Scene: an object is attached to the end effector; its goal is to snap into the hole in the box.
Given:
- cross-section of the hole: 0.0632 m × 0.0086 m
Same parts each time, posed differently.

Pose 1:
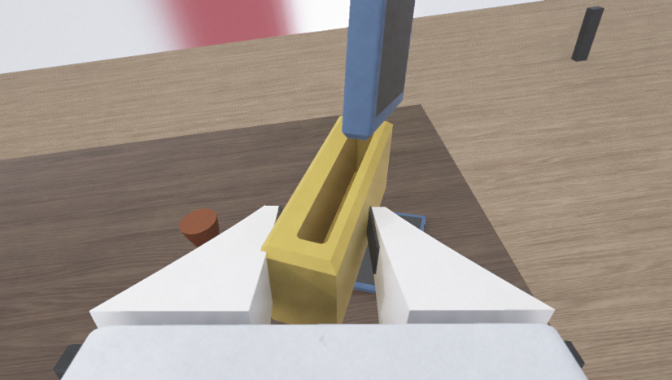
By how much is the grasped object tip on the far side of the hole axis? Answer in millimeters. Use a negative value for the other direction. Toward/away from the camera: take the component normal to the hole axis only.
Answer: 8.3

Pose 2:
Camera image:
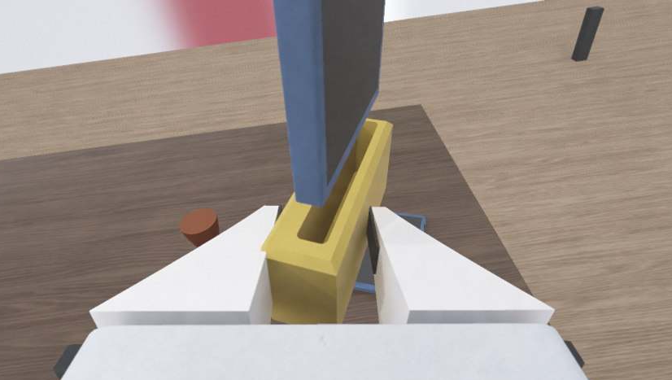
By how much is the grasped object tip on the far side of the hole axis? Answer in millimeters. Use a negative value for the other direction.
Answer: 0.0

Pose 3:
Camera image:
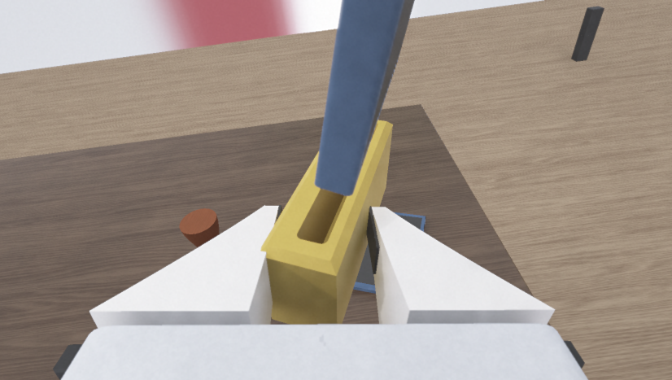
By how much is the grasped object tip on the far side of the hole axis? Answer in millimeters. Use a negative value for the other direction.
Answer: -12.9

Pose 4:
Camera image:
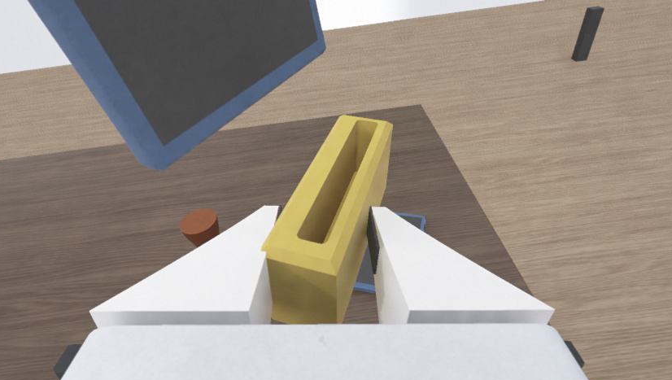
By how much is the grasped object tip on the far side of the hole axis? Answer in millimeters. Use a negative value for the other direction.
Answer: -3.4

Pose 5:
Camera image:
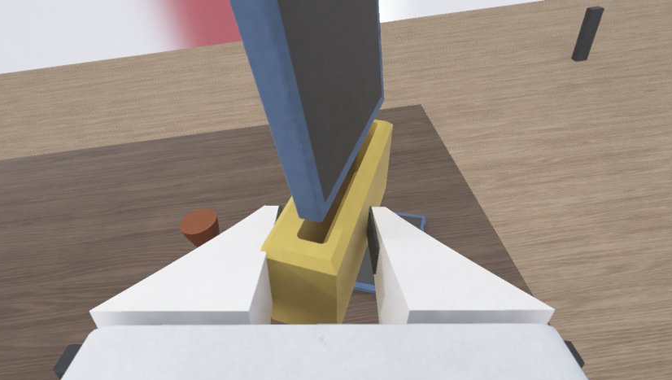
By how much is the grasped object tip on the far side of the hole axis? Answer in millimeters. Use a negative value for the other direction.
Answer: 3.4

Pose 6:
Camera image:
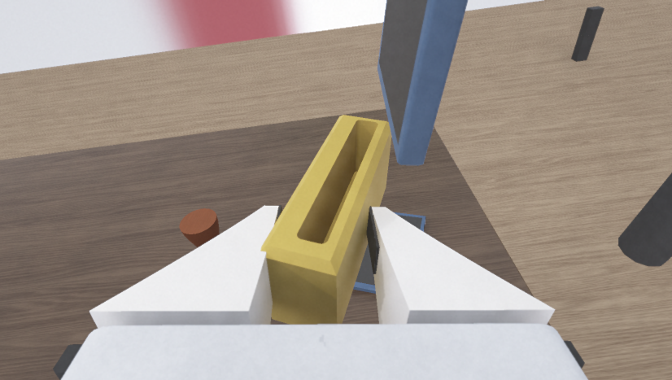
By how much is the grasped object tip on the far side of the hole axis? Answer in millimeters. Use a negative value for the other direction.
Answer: 18.8

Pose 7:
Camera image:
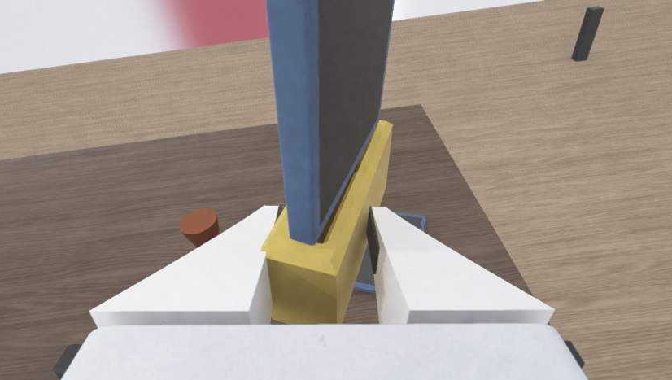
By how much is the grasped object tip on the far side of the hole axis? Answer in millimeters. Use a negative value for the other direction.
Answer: -3.1
